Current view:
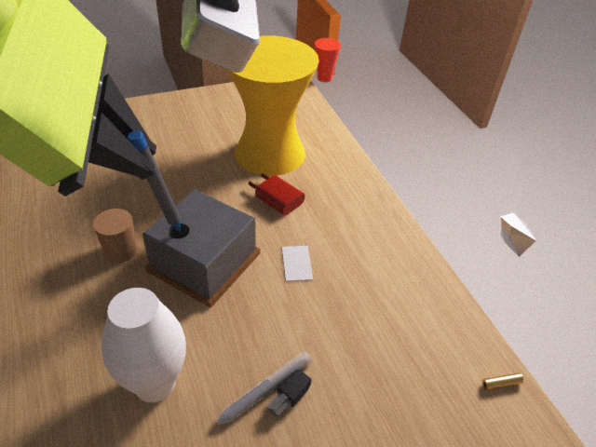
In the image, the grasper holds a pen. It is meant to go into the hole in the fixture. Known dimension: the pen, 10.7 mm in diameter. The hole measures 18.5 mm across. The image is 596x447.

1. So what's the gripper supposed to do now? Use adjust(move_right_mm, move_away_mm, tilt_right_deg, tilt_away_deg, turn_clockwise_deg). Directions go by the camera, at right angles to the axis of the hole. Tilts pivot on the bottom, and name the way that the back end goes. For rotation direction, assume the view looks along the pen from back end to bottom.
adjust(-0.7, 2.9, 10, 5, 0)
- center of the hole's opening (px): [178, 230]
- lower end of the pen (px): [179, 232]
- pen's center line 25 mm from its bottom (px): [171, 214]
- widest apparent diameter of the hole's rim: 22 px
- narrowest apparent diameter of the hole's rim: 15 px
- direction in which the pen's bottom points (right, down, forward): [0.10, 0.60, 0.80]
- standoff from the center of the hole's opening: 1.1 mm
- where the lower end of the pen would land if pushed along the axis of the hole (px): [179, 233]
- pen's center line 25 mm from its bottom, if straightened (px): [176, 211]
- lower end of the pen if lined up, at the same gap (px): [178, 230]
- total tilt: 12 degrees
